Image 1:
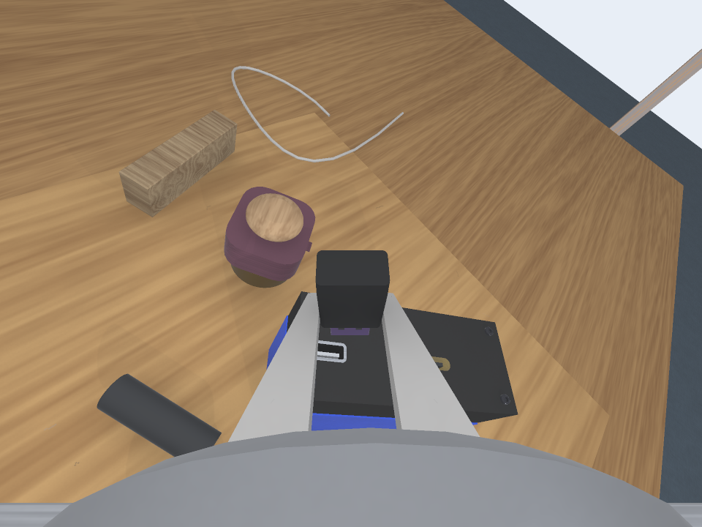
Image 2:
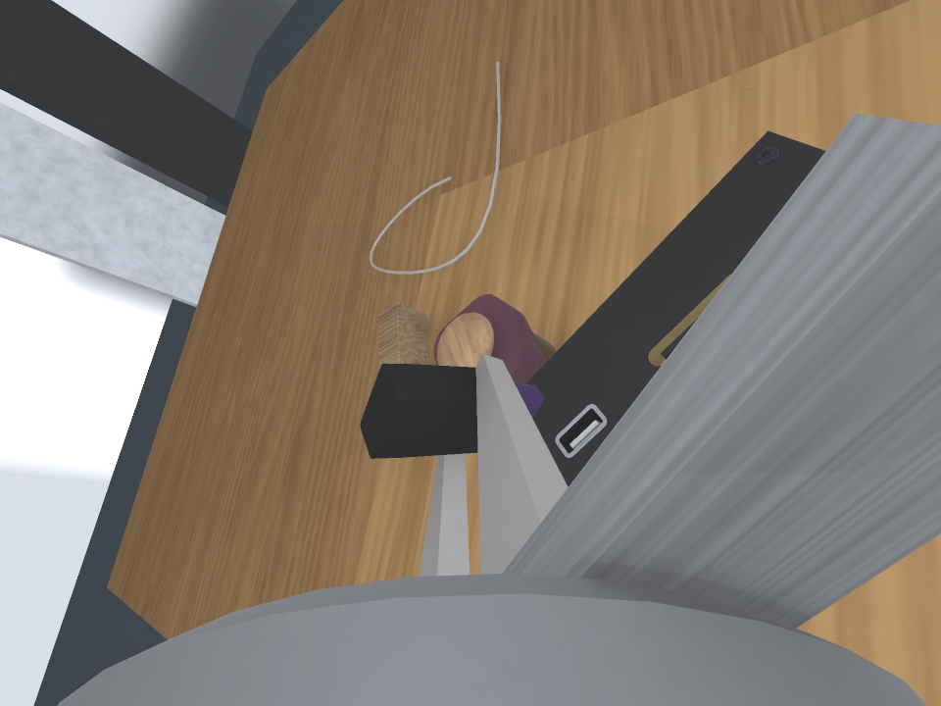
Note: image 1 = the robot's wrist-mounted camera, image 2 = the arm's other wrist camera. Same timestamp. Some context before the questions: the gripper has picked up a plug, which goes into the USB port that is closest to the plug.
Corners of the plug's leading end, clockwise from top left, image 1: [331, 322], [368, 322], [368, 335], [330, 335]
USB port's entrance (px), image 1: [327, 351]
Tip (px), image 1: [349, 328]

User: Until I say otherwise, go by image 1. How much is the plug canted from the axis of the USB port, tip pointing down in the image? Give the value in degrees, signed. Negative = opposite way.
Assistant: +1

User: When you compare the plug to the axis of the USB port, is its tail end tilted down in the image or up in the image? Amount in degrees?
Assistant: Up, 1 degree
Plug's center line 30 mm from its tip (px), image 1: [351, 281]
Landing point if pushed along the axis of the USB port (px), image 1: [327, 350]

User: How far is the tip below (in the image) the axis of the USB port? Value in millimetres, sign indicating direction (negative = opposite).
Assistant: -0.1
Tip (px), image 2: [528, 410]
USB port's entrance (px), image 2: [580, 430]
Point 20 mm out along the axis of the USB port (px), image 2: [537, 414]
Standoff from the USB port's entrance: 23.7 mm
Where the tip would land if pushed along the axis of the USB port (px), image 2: [580, 430]

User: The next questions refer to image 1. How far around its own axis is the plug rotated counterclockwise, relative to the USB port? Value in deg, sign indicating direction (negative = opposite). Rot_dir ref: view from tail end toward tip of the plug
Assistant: 0

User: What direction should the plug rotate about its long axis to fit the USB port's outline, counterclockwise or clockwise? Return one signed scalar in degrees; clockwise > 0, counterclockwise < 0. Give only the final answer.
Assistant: 0

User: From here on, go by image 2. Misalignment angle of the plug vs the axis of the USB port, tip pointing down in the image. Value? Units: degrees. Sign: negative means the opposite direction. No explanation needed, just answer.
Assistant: -17

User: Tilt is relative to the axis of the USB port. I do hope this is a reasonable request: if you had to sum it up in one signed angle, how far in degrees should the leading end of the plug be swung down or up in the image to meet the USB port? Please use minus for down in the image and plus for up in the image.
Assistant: -17°
